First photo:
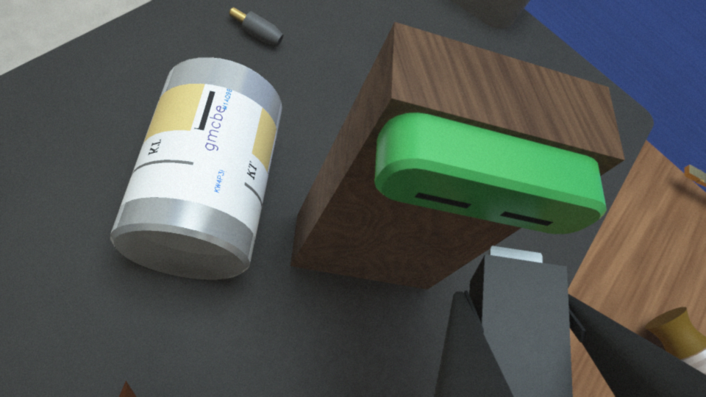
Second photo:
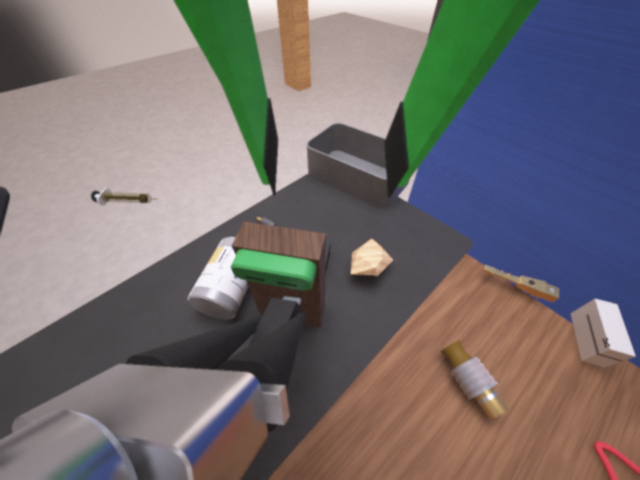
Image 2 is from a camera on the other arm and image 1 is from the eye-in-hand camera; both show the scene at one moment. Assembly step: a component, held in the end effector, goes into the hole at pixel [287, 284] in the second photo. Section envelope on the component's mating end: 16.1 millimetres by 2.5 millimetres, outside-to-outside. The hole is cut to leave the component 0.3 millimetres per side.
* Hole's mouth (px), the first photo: (526, 218)
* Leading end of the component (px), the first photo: (515, 250)
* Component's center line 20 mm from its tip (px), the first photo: (514, 311)
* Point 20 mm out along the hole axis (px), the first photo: (533, 283)
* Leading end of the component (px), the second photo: (292, 298)
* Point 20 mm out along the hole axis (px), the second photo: (279, 306)
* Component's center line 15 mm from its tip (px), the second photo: (285, 314)
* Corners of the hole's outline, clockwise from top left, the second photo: (276, 281), (296, 285), (297, 287), (277, 283)
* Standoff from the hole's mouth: 0.004 m
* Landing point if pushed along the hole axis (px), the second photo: (294, 293)
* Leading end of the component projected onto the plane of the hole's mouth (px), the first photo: (514, 238)

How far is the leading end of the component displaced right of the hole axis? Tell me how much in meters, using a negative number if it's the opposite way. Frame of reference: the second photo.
+0.008

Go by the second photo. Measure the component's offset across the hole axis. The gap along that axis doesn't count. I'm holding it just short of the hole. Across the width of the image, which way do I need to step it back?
To the left.

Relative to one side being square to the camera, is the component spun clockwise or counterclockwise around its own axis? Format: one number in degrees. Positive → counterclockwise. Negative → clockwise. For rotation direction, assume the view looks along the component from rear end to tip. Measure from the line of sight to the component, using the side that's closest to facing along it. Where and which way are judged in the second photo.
+33

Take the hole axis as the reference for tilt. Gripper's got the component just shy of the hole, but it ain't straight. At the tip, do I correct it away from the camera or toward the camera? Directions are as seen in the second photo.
Away

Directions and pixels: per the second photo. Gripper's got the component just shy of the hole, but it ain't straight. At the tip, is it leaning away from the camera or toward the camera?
Toward

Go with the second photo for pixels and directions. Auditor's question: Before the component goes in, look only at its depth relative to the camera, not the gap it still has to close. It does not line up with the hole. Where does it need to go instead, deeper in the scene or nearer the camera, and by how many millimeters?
Nearer the camera, 12 mm

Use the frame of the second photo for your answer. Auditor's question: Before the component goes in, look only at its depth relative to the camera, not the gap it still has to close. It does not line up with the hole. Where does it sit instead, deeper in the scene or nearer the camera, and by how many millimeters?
Deeper in the scene, 12 mm

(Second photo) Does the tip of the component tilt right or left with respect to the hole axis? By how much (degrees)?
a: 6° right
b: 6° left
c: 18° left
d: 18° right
a

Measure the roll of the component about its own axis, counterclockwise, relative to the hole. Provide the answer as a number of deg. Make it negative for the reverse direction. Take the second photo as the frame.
+18

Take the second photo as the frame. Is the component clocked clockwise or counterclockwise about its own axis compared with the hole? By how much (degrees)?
18° counterclockwise
